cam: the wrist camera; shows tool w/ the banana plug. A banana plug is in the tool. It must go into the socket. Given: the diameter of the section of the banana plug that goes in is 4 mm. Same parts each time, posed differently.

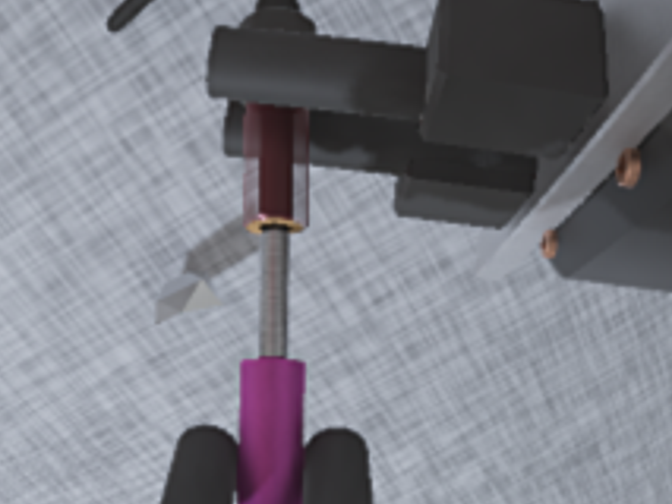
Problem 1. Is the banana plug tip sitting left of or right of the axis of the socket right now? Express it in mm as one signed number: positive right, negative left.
0
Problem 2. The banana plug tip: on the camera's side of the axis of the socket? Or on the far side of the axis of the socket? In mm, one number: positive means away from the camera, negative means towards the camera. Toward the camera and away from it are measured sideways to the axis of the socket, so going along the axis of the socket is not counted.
0
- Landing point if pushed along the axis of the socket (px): (275, 227)
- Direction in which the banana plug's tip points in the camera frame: [0.03, -0.96, 0.26]
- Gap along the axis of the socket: 0 mm

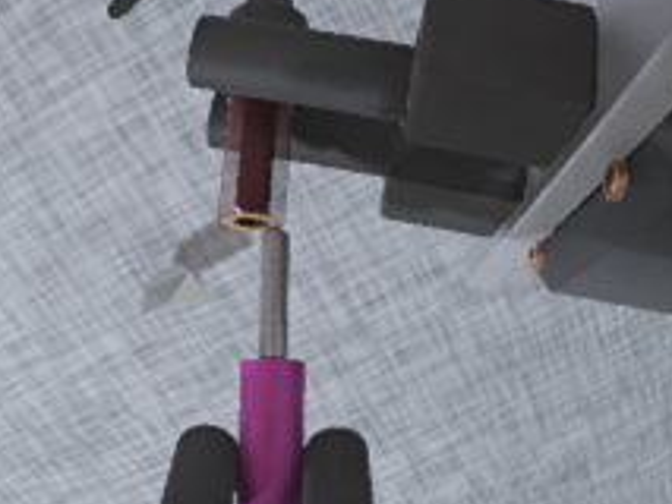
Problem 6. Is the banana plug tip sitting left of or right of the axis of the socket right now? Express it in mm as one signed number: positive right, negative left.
3
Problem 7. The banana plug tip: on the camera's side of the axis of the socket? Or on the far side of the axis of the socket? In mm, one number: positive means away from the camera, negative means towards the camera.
2
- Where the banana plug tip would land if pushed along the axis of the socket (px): (275, 228)
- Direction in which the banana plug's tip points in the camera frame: [0.03, -0.96, 0.26]
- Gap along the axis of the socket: 0 mm

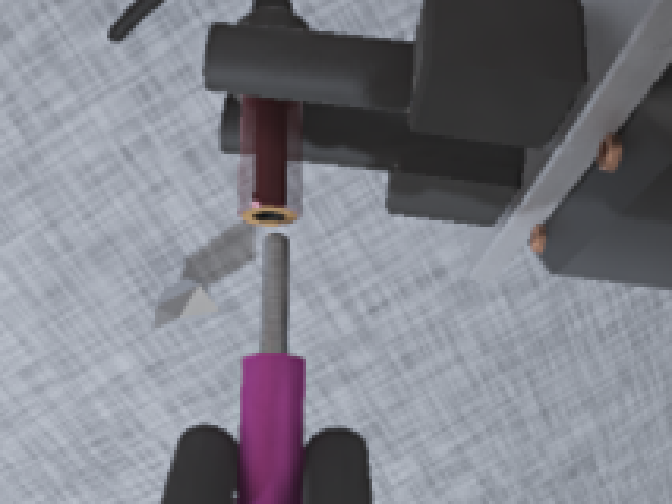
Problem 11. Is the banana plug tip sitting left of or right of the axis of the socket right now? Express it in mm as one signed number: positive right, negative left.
1
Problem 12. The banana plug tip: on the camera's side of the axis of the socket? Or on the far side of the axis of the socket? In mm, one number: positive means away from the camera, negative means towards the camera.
1
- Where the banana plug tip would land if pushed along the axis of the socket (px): (277, 220)
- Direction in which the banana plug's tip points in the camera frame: [0.04, -0.92, 0.38]
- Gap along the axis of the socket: 3 mm
